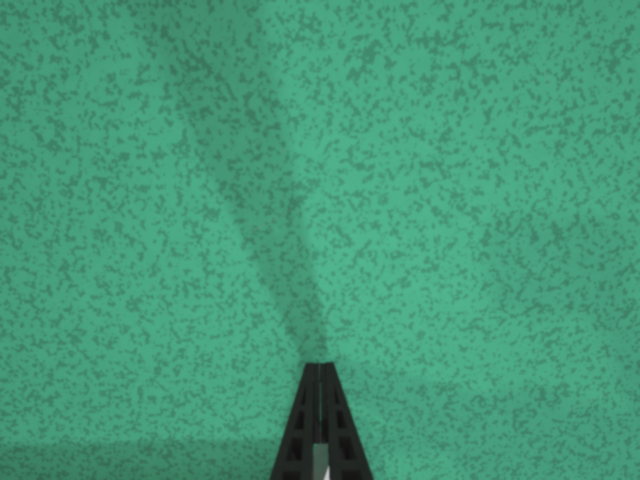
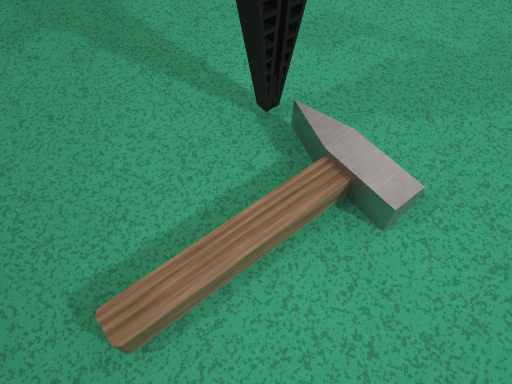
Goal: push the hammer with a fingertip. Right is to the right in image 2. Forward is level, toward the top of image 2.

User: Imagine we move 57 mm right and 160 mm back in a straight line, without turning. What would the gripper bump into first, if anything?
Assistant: The hammer
